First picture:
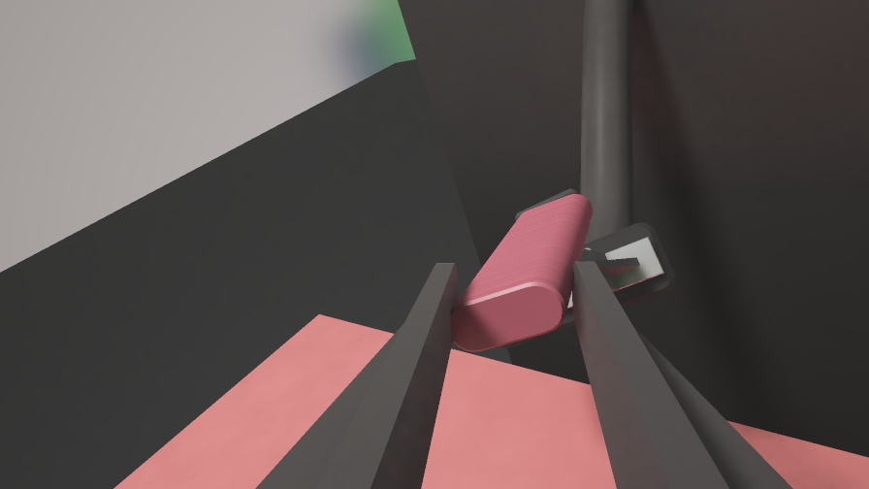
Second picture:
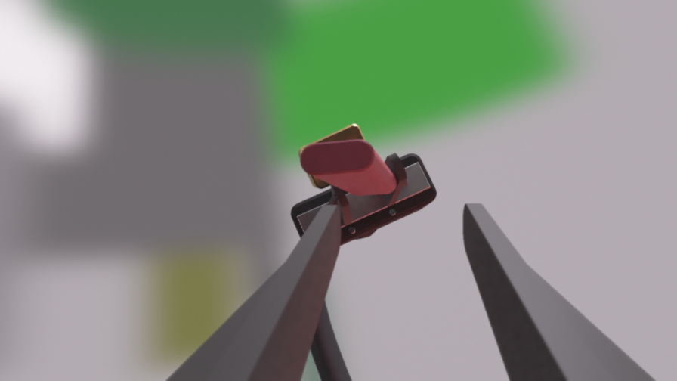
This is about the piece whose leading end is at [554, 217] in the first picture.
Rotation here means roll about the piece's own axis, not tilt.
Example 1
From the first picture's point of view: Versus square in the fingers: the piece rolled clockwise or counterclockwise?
counterclockwise
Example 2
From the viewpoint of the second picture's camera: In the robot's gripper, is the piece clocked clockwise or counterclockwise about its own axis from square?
clockwise
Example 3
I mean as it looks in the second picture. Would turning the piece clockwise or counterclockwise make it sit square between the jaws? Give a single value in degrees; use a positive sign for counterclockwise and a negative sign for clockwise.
22
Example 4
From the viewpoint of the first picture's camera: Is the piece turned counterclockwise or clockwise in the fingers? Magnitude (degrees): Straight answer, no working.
22° counterclockwise
